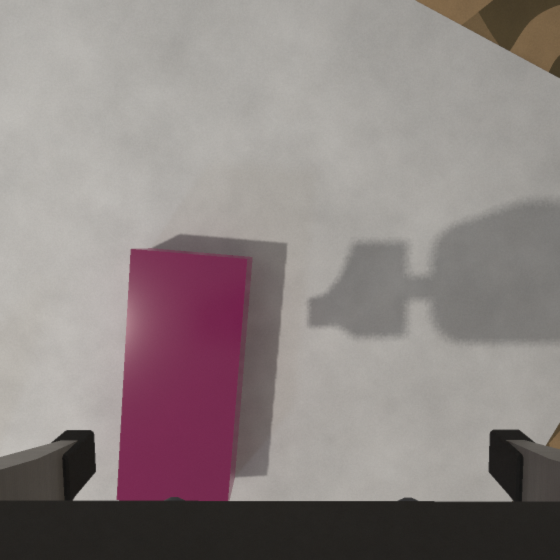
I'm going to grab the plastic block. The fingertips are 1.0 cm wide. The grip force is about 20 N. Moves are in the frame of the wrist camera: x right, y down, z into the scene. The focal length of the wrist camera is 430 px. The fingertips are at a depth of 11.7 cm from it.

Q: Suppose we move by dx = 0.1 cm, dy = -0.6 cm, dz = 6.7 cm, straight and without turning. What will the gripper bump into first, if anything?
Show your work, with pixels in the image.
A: Path of the gripper's tip: (290, 451) to (289, 376)
Height above the table: 11.1 cm to 4.4 cm
Nothing is in the way.
Answer: Nothing

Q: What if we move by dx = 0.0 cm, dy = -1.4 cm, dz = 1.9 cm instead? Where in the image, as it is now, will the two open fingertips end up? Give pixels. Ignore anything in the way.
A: (121, 384) and (458, 383)

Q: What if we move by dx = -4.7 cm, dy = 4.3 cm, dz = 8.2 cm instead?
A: (70, 473) and (301, 473)
